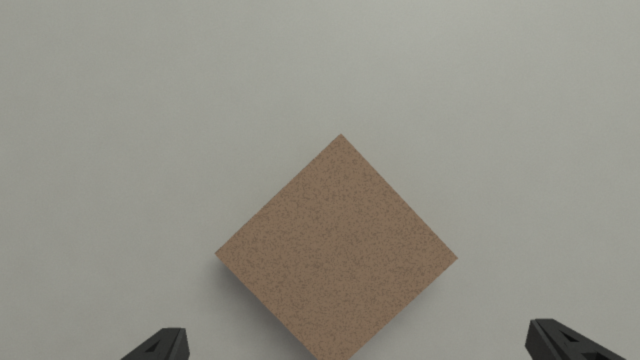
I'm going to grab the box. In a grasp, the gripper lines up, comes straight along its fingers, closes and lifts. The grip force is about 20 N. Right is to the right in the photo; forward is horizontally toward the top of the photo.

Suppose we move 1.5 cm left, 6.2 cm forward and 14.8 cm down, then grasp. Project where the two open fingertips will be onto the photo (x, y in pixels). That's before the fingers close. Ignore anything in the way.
[234, 131] and [385, 128]

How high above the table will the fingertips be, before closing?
1.9 cm

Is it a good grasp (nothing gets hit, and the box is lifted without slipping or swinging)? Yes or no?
No

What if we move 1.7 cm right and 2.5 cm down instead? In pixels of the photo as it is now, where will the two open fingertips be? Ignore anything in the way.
[263, 305] and [541, 299]

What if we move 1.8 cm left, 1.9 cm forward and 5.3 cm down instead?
[181, 233] and [415, 227]

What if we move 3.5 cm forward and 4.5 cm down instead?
[222, 193] and [470, 188]
